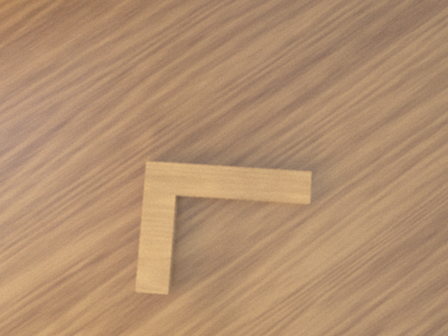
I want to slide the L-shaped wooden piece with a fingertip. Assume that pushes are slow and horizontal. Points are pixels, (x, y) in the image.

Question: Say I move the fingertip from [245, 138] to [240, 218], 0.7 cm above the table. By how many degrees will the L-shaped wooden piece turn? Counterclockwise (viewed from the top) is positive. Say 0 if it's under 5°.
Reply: -31
